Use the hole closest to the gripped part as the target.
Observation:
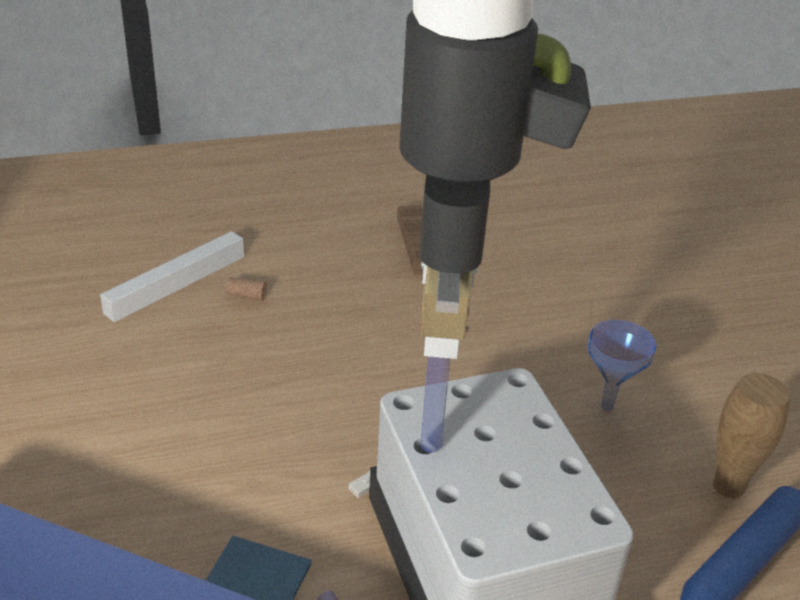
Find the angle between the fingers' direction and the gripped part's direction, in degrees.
0°
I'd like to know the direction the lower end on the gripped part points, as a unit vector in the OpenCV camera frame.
[-0.05, 0.79, 0.61]
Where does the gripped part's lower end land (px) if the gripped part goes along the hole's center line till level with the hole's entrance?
[430, 447]
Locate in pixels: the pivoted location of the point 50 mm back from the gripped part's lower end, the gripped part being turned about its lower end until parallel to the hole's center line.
[437, 380]
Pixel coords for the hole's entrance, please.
[424, 446]
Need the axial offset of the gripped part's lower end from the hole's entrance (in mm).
1.2 mm
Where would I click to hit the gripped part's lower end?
[430, 445]
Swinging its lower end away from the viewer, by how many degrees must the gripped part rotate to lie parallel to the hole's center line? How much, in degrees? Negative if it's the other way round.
0
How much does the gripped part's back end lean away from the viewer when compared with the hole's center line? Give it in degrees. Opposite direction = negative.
0
